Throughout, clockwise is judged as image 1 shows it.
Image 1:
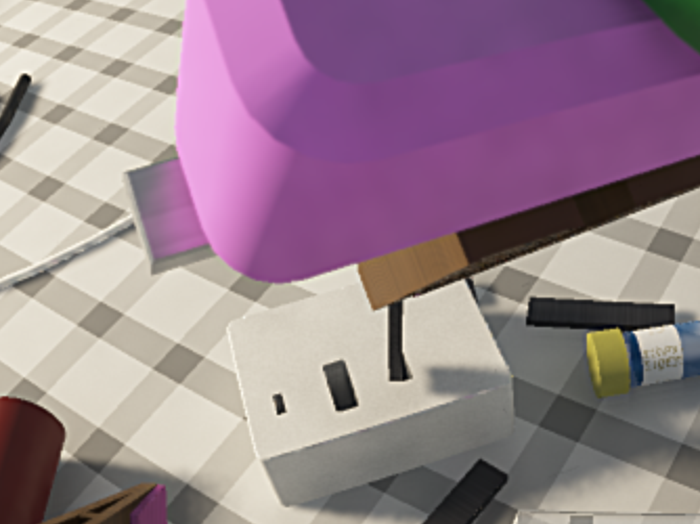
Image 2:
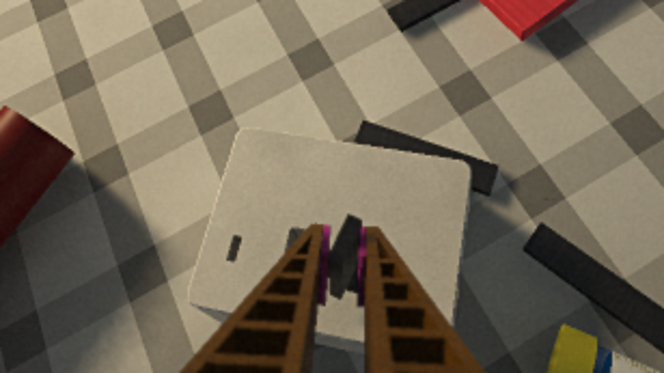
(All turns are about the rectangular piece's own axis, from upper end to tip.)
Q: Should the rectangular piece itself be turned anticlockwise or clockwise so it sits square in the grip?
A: Anticlockwise

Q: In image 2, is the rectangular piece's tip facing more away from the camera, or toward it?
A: Away

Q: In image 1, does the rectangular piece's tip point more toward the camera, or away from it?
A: Away

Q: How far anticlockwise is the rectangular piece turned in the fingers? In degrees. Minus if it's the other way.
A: -23
